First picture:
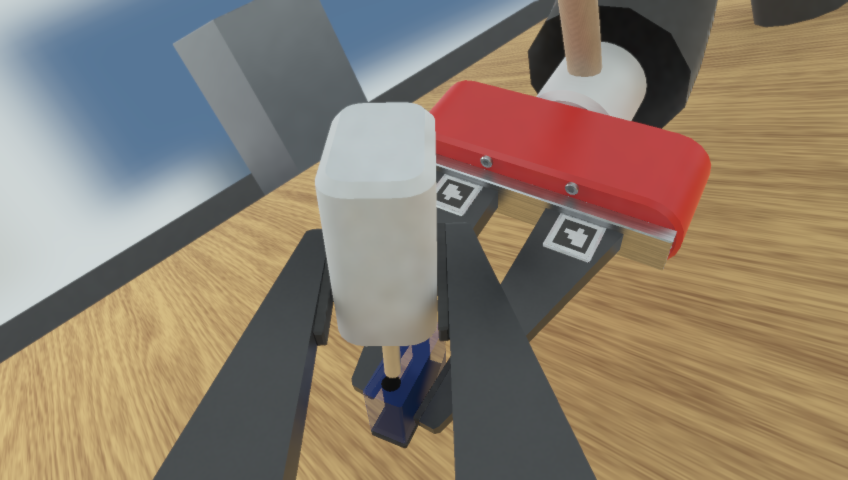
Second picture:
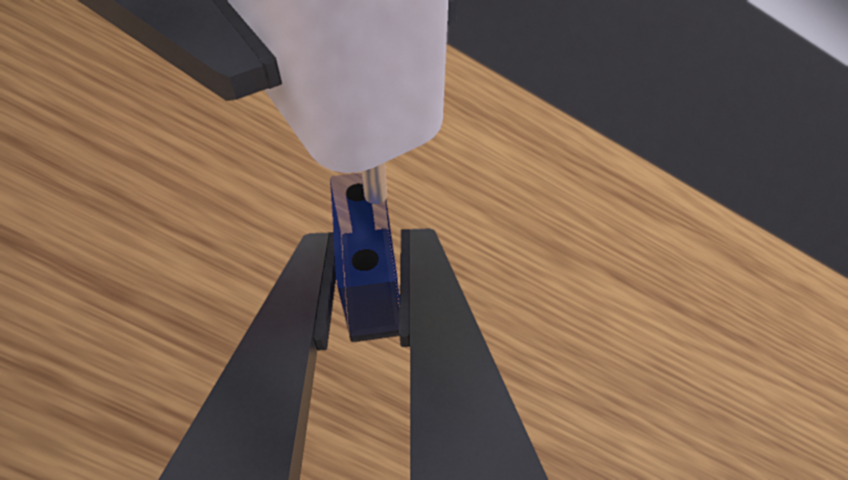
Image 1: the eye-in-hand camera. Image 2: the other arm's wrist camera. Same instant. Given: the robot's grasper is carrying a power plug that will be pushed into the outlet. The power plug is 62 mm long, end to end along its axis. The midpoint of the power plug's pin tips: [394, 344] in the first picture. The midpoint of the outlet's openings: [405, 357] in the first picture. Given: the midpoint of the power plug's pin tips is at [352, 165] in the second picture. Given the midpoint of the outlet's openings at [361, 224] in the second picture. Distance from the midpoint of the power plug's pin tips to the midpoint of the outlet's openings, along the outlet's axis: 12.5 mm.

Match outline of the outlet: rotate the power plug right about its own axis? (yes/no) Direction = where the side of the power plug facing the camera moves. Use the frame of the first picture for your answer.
no

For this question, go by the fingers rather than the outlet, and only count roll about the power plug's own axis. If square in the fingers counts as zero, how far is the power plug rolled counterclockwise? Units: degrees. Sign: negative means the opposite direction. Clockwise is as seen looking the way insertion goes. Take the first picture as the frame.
0

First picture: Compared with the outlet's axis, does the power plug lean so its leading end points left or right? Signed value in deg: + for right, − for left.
-2

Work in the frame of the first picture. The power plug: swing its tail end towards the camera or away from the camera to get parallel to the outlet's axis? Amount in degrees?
towards, 4°

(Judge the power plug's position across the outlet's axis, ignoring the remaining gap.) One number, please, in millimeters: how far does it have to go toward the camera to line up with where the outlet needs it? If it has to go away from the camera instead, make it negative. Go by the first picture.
-4.5 mm

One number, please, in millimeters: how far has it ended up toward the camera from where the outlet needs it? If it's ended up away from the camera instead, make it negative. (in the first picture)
+4.5 mm

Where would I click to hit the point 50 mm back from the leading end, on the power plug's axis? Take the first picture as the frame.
[383, 188]

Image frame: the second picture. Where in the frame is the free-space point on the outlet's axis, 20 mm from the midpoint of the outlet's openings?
[350, 155]

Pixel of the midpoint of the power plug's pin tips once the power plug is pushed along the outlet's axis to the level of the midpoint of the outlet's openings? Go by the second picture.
[358, 206]

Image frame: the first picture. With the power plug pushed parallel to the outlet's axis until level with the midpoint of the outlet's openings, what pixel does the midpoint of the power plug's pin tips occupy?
[398, 371]

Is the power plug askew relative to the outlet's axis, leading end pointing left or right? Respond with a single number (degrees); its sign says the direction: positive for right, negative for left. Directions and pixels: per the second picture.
0

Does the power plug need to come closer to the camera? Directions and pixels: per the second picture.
Yes.
